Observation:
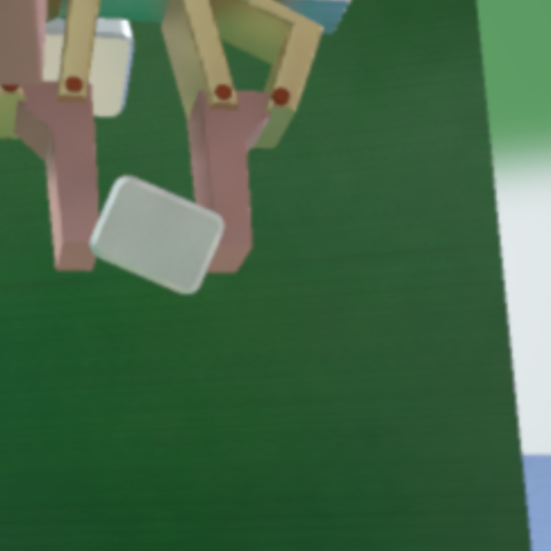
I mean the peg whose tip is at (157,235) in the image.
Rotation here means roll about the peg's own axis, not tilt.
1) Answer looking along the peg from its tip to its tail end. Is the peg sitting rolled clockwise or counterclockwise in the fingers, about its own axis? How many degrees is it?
22° clockwise
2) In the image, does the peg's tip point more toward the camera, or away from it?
Toward
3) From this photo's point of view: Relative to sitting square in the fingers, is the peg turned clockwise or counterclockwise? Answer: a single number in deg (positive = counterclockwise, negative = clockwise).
-22
